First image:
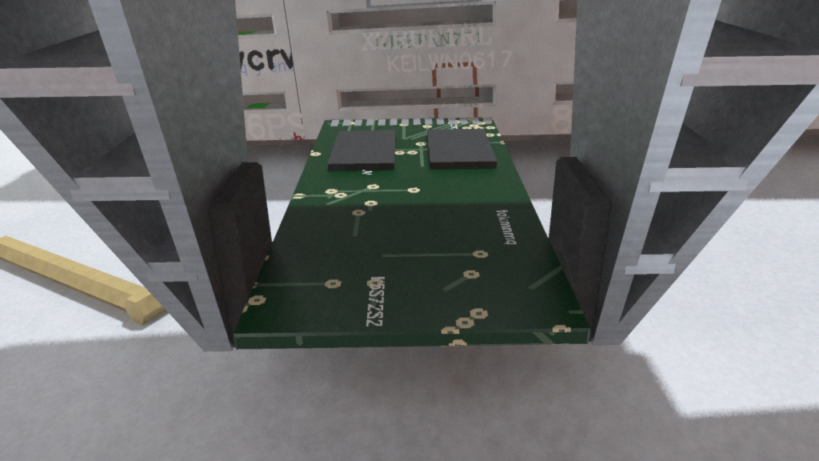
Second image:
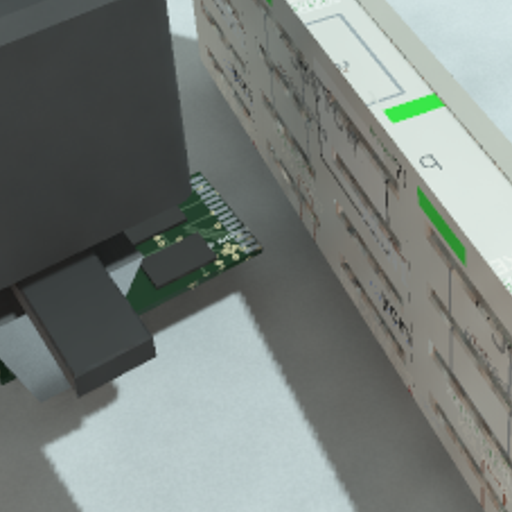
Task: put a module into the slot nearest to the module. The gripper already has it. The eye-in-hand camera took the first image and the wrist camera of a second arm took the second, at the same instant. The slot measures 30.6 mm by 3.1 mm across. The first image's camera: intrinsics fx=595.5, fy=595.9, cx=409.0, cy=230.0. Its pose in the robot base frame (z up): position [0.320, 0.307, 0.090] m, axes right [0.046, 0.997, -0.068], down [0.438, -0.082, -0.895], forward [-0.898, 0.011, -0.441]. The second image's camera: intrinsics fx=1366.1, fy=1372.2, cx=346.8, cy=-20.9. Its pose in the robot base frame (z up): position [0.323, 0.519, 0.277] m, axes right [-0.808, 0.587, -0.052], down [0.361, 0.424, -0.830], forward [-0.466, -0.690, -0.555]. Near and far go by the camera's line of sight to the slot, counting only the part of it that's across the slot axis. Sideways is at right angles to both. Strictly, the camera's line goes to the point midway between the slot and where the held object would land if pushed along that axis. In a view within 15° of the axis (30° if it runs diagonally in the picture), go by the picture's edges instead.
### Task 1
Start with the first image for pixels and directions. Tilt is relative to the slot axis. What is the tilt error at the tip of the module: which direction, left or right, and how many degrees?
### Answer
Left, 8°
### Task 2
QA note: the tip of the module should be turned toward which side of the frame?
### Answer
Right
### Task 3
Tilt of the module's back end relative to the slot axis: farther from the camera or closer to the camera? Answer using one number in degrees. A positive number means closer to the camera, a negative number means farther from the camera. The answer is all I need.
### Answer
4
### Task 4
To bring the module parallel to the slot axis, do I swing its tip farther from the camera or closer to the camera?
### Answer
Closer
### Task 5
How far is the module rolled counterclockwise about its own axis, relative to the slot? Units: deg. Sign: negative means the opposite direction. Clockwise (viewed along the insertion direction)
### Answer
-3
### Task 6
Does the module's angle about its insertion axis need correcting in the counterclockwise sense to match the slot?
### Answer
Yes.
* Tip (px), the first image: [408, 122]
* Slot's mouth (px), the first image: [415, 97]
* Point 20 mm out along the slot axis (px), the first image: [398, 127]
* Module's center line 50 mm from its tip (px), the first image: [410, 266]
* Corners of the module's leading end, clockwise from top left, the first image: [324, 119], [491, 116], [491, 125], [325, 128]
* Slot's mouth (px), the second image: [292, 184]
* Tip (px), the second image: [230, 210]
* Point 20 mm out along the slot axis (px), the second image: [212, 212]
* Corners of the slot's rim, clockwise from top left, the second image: [267, 140], [318, 219], [319, 230], [268, 150]
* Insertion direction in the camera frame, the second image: [0.91, -0.27, 0.32]
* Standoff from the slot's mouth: 16 mm
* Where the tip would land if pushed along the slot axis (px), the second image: [294, 188]
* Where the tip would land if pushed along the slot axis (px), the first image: [420, 99]
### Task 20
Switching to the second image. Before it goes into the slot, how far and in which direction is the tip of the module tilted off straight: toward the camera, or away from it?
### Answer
6° away from the camera
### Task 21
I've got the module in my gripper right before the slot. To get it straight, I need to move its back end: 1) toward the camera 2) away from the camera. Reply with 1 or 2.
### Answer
2
